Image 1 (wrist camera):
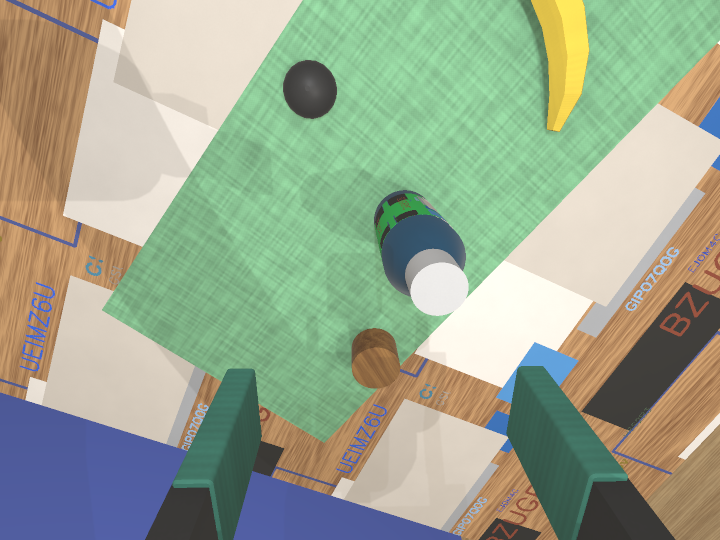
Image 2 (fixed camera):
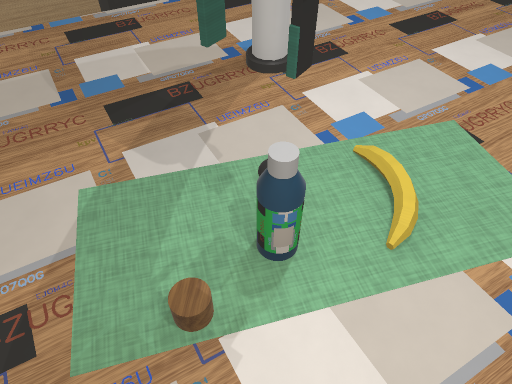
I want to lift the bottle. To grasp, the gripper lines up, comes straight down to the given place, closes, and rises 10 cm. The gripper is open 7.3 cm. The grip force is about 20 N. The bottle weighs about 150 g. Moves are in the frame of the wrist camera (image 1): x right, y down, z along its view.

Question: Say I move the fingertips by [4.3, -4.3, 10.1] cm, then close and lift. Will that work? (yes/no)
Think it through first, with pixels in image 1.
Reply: Open fingertips: [385, 261] and [519, 261]
Their height above the table: 11.1 cm
Way in: clear.
The fingers overlap it by 2.8 cm from their tips.
Width at the pads: 3.5 cm
Once gripped, the pads press on it about 15° from head-on.
Weight: about 150 g
Center of mass: [414, 241], 0.5 cm horizontally from the middle of where it's gripped
The pads can hold that.
Answer: yes

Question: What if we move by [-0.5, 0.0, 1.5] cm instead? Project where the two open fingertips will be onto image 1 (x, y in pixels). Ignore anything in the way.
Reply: [255, 388] and [477, 386]

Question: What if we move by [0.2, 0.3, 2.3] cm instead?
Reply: [282, 392] and [493, 389]

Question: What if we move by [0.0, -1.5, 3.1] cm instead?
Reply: [280, 332] and [478, 331]
